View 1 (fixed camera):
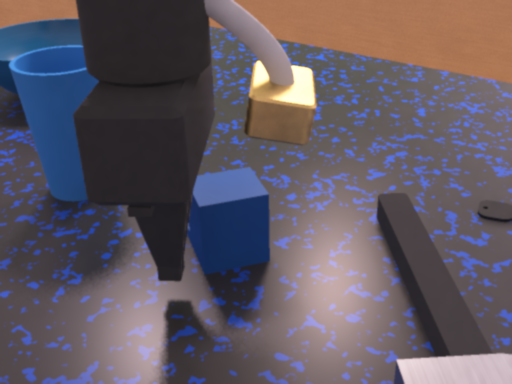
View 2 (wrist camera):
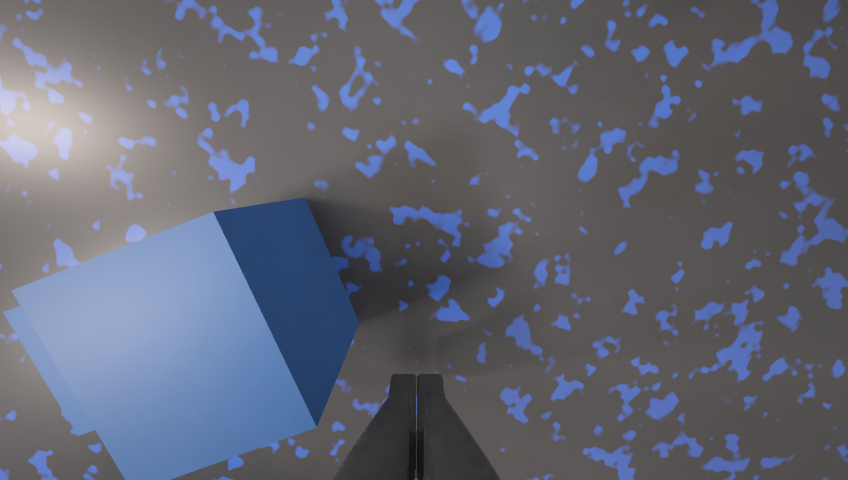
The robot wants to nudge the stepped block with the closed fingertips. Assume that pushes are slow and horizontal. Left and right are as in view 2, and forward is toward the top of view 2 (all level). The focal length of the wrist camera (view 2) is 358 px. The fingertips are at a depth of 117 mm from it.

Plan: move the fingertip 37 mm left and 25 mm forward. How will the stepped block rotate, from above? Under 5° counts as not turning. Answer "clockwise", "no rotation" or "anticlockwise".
anticlockwise

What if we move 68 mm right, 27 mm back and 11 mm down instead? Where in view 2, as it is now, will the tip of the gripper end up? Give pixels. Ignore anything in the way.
(600, 441)

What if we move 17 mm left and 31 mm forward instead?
(362, 304)

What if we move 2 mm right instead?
(422, 394)
